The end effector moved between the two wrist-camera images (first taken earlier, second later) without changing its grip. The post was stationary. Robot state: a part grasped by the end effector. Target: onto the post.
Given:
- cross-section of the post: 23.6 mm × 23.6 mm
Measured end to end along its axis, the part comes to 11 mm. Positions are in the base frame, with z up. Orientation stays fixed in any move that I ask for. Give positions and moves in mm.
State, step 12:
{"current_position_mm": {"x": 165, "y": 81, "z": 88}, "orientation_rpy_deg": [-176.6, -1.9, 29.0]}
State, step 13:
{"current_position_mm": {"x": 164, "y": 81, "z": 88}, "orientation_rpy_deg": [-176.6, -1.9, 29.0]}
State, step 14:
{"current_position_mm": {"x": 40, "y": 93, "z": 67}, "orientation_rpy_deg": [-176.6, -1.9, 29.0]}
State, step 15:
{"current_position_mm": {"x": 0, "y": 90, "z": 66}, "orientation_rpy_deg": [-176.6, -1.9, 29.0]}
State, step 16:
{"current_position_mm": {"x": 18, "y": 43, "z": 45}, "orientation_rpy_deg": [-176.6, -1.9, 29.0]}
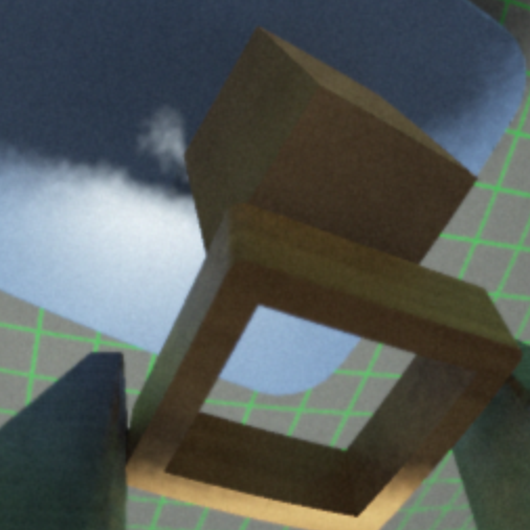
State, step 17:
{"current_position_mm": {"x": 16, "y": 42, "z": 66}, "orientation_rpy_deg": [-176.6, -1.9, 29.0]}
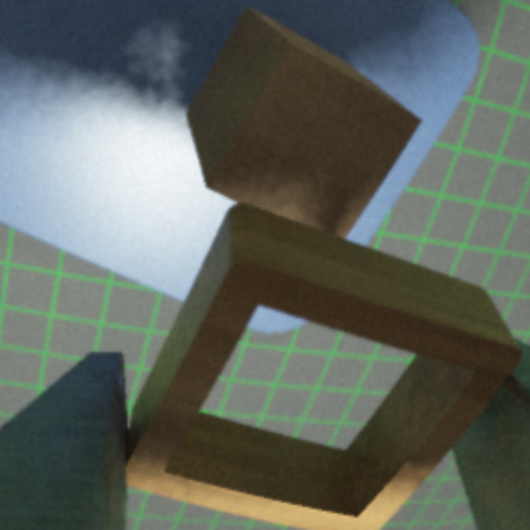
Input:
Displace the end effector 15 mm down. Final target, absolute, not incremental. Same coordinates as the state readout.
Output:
{"x": 16, "y": 42, "z": 51}
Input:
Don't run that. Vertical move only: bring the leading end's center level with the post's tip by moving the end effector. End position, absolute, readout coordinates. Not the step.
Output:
{"x": 16, "y": 42, "z": 39}
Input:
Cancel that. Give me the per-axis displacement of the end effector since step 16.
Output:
{"x": -2, "y": -1, "z": 21}
